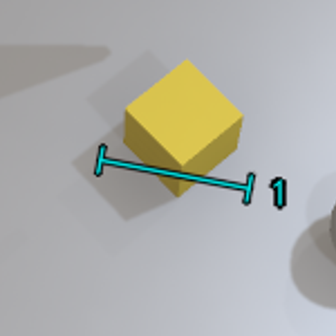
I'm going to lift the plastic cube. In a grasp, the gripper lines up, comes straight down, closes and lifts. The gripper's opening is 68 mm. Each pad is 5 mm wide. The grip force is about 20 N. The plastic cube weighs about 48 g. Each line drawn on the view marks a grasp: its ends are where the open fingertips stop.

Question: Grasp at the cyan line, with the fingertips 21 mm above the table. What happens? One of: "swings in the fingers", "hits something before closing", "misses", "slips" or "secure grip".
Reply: slips
